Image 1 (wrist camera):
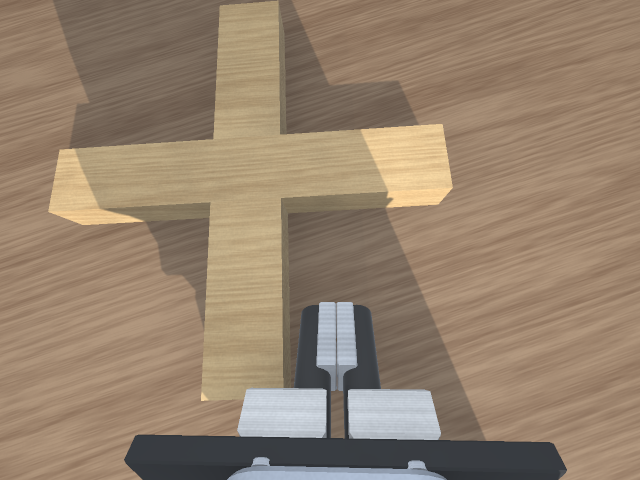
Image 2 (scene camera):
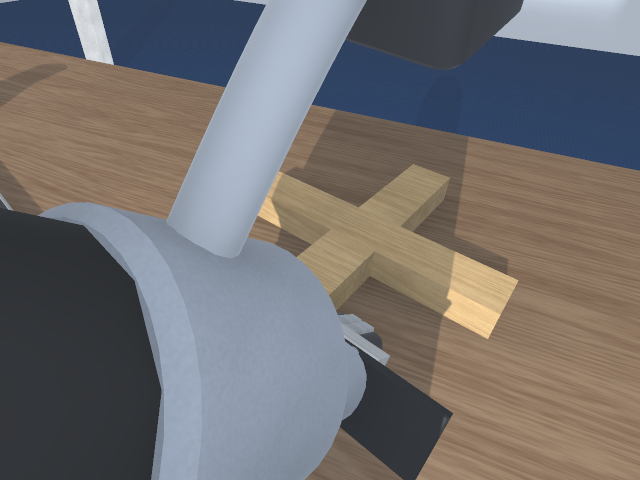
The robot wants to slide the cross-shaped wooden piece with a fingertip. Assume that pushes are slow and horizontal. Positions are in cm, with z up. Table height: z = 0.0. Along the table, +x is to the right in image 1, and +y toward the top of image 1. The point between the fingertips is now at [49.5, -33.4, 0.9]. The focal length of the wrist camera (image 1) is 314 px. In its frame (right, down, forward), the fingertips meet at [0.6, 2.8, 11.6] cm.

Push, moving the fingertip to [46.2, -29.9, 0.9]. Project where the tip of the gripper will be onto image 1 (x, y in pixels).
[253, 226]

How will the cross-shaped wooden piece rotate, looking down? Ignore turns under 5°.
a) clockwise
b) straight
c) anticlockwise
a
